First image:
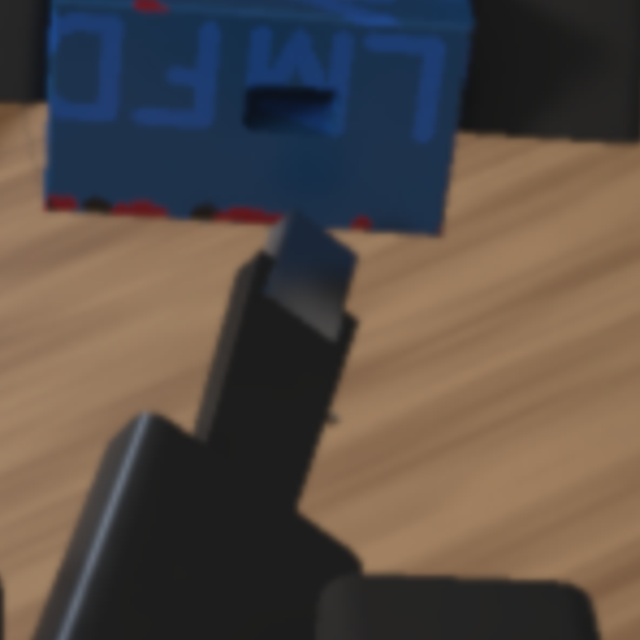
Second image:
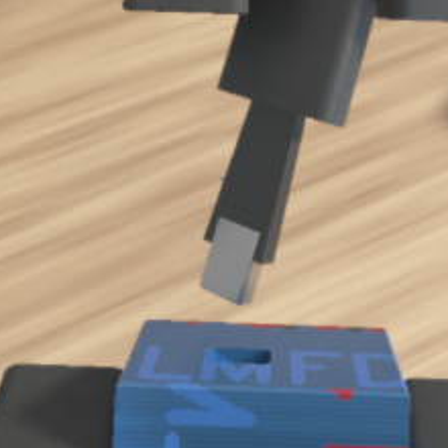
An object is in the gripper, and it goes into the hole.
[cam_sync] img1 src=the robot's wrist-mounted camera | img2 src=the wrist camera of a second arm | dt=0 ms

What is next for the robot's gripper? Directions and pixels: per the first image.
Tilt the object's rear end 15° to the right and 2° toward the viewer, pivoting on its tip. Twist it 30° anticlockwise, as seen from its rear end. Shift the object 1 mm to the left and 8 mm toward the viewer. Then guide it straight in.
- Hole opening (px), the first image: x=291, y=110
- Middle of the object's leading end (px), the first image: x=314, y=242
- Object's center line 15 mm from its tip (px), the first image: x=260, y=421
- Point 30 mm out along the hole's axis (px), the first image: x=309, y=471
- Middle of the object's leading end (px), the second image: x=225, y=295
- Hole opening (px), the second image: x=239, y=355
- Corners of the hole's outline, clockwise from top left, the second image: x=209, y=347, x=271, y=349, x=270, y=364, x=206, y=362
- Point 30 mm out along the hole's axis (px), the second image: x=250, y=58
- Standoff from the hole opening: 3 mm
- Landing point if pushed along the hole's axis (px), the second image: x=223, y=327
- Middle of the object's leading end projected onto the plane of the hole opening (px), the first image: x=312, y=208
